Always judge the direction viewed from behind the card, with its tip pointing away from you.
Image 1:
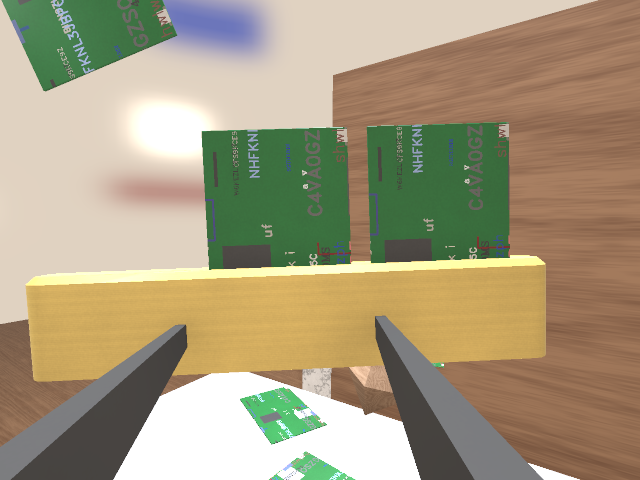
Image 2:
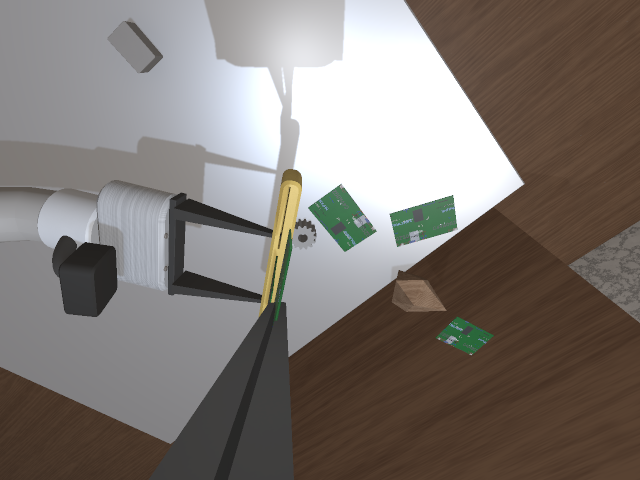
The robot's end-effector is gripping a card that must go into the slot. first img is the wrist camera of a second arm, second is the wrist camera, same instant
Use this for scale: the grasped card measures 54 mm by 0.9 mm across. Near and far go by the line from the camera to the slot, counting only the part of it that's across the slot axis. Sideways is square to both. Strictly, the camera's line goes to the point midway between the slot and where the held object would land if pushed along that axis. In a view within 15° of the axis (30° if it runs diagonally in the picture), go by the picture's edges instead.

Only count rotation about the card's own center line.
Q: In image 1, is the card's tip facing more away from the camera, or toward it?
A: toward
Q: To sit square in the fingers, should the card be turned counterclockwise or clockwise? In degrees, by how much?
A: 13 degrees counterclockwise
